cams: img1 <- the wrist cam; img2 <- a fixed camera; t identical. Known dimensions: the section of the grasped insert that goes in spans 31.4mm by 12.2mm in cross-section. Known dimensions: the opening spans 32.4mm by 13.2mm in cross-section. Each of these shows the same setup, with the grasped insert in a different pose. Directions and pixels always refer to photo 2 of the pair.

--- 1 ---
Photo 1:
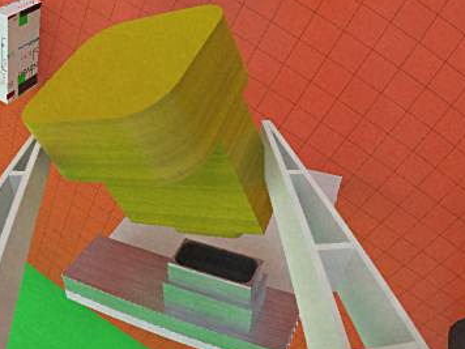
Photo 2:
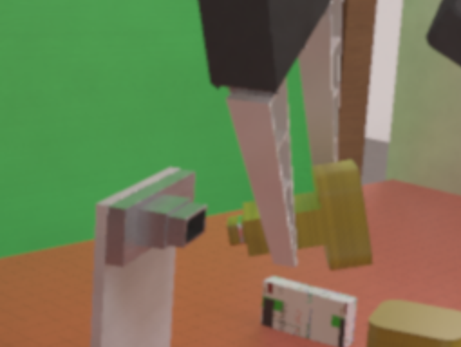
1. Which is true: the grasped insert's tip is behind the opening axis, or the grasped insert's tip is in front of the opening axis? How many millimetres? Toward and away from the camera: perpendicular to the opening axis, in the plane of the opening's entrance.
behind, 2.8 mm
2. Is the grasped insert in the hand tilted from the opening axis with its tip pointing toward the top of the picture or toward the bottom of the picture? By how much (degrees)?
down, 17 deg
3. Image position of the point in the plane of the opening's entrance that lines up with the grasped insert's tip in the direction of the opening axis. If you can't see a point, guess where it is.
(197, 226)
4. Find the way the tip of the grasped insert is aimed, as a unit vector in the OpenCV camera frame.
[-0.99, 0.16, 0.04]

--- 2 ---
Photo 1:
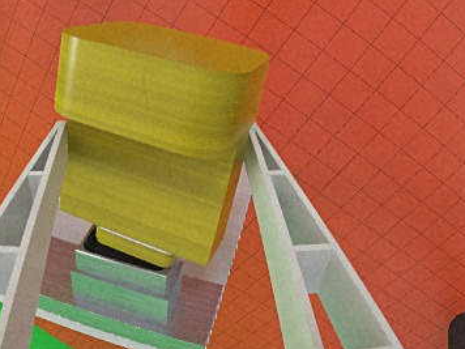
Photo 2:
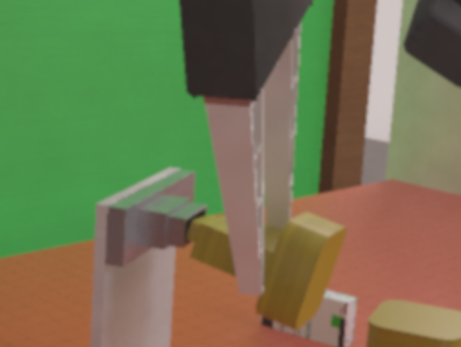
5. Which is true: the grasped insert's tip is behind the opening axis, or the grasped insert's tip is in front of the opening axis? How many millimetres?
in front, 4.2 mm
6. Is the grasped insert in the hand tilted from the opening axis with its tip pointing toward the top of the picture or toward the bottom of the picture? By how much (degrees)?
up, 13 deg
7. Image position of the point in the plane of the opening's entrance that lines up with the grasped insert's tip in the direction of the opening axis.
(193, 225)
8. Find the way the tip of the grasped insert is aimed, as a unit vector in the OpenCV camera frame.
[-0.89, -0.34, 0.30]
